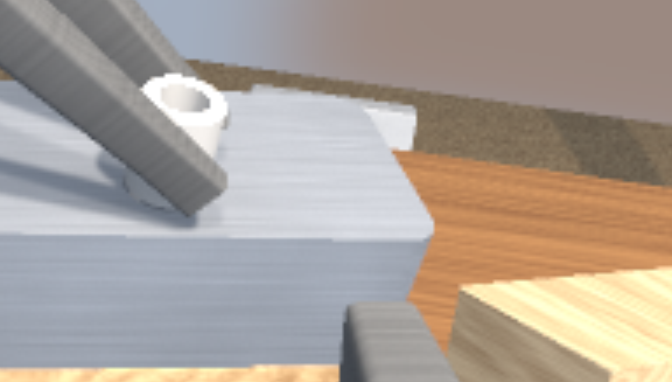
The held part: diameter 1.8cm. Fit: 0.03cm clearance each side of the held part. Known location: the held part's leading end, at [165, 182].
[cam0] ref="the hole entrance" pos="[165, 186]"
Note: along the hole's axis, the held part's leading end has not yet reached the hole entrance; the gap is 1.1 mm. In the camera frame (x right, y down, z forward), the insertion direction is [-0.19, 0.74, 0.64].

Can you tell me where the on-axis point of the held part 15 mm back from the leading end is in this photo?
[178, 124]

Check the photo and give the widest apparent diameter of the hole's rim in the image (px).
86

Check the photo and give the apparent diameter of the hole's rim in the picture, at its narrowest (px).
47

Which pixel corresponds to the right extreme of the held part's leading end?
[205, 192]

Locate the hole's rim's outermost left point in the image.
[123, 176]

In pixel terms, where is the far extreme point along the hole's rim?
[170, 164]

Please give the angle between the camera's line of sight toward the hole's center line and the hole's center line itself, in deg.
56.8

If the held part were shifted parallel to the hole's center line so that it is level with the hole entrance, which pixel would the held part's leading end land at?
[164, 186]

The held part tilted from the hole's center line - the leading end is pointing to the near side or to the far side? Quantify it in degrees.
2.0 degrees to the far side

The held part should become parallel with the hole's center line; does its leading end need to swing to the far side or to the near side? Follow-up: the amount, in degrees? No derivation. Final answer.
2.0 degrees to the near side
